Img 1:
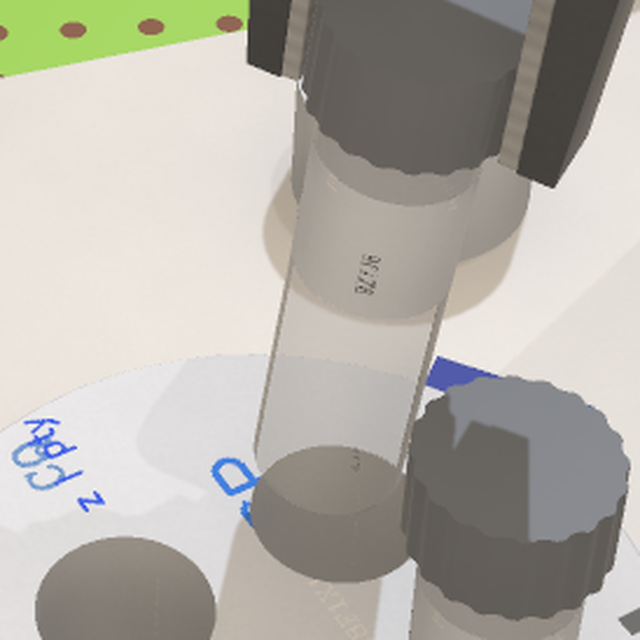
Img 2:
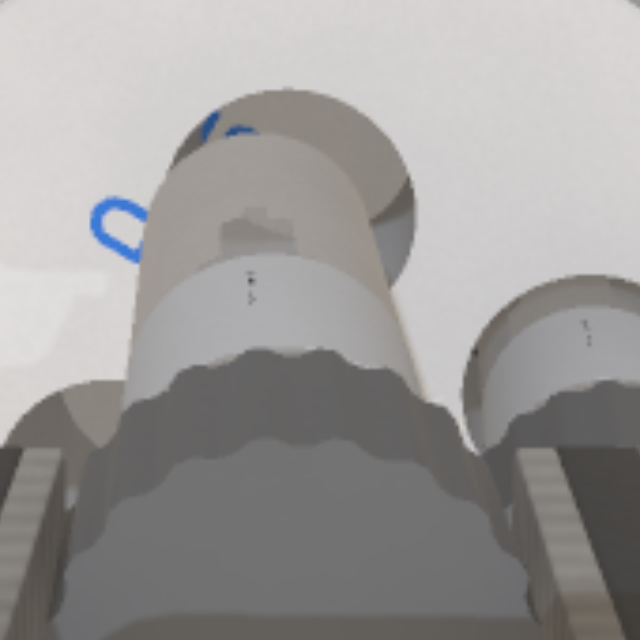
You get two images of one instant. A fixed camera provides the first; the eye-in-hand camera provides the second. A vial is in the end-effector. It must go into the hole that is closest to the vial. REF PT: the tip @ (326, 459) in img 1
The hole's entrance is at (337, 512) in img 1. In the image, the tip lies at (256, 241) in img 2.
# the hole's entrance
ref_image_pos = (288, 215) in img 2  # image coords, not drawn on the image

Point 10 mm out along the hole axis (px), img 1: (341, 458)
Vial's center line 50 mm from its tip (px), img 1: (393, 169)
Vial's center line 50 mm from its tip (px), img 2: (277, 479)
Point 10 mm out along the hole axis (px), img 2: (279, 247)
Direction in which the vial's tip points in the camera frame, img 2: [-0.04, -0.32, 0.95]
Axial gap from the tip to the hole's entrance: 8.5 mm
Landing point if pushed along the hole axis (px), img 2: (264, 214)
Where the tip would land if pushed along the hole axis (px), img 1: (323, 505)
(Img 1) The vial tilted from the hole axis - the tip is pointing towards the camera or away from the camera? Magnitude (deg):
Away, 2 degrees
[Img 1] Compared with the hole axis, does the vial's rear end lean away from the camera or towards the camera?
Towards
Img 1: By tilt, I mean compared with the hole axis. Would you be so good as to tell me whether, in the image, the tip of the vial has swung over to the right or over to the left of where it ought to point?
It has swung 5° over to the left.
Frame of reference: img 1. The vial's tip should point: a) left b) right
b
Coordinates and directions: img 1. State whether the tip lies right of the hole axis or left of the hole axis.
Left
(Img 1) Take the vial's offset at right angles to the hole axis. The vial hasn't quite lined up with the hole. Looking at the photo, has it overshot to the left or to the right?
It has overshot to the left.
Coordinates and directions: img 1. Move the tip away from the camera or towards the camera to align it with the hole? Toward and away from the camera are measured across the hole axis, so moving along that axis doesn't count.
Towards
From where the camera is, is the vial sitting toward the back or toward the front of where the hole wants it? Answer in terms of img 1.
back
